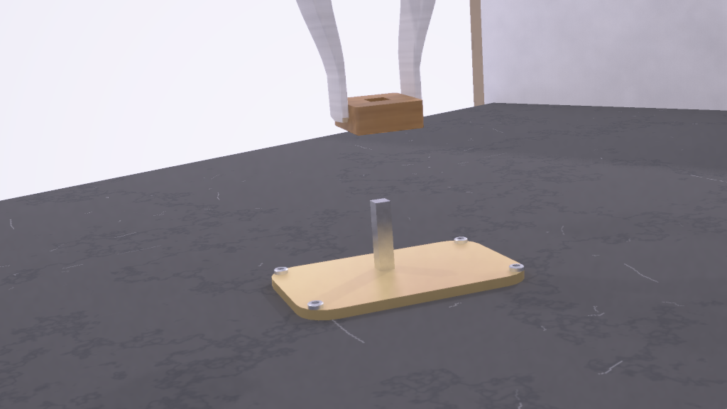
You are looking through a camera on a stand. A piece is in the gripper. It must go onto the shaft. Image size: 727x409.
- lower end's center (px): x=378, y=126
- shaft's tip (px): x=380, y=200
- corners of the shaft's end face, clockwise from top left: x=369, y=200, x=384, y=198, x=390, y=201, x=375, y=203
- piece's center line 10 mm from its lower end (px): x=377, y=101
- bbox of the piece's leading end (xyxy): [334, 118, 424, 135]
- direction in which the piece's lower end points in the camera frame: [0.05, 0.96, 0.26]
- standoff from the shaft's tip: 29.8 mm
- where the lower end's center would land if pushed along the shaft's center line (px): x=383, y=200
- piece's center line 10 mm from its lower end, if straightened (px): x=376, y=101
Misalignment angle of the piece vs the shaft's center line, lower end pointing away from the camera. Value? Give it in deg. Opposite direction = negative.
2
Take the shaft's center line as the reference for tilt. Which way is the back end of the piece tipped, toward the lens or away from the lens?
Toward the lens
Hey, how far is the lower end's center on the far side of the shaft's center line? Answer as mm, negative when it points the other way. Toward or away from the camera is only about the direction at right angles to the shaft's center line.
0.5
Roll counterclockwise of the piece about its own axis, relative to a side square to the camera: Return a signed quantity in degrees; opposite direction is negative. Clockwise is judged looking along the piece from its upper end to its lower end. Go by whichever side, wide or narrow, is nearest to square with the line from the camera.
21
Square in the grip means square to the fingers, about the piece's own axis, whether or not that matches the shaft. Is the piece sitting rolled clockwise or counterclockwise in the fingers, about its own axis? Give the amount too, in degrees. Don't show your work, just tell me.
0 degrees
